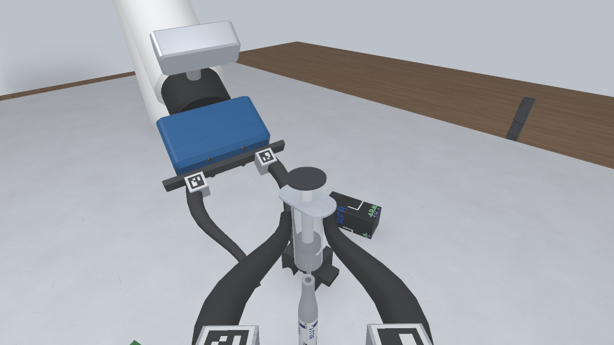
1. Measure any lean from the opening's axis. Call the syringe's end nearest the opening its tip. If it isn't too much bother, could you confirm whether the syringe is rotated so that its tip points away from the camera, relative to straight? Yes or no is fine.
No
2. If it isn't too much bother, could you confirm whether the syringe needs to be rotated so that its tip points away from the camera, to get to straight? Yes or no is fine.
Yes
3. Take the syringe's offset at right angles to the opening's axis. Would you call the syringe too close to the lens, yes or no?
Yes
